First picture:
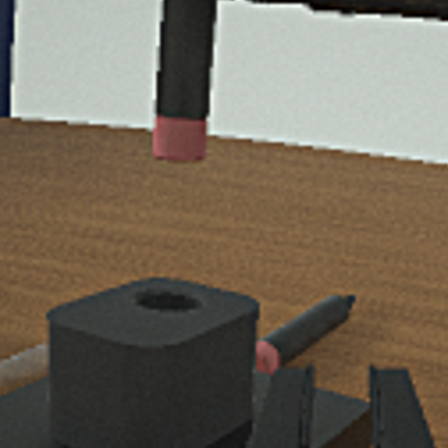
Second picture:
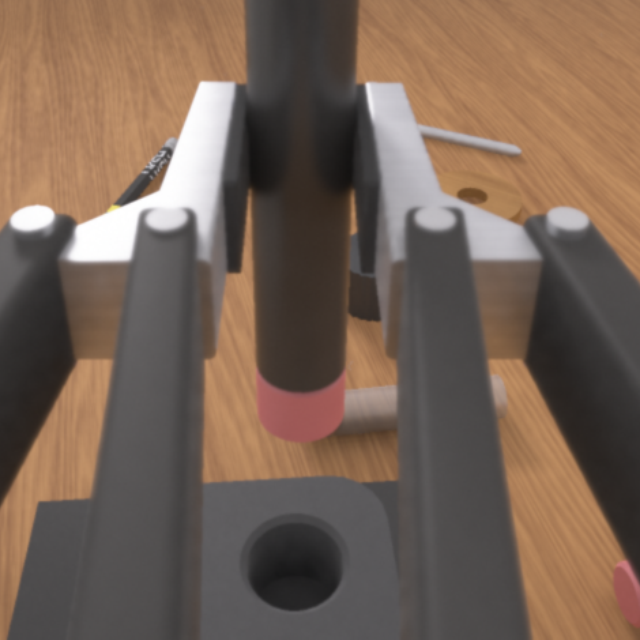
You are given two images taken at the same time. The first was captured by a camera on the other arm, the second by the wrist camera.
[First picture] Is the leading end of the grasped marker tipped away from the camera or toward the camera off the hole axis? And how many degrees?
0.0°
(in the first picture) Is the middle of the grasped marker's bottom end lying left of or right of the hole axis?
right
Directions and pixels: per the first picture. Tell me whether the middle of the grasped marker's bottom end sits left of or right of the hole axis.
right
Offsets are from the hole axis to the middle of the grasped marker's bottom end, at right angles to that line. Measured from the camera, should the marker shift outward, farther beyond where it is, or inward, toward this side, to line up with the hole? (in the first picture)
Inward
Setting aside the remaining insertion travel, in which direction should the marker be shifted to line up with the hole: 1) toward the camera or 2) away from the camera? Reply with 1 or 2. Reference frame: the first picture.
1
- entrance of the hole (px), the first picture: (169, 299)
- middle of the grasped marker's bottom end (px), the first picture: (179, 158)
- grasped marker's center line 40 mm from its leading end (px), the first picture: (188, 25)
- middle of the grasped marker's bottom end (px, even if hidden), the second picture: (300, 412)
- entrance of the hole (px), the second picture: (295, 560)
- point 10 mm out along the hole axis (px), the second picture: (294, 530)
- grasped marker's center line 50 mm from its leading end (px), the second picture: (301, 185)
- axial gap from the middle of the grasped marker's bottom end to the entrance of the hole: 44.1 mm
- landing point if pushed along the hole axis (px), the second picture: (300, 561)
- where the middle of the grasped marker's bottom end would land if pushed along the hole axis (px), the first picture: (172, 298)
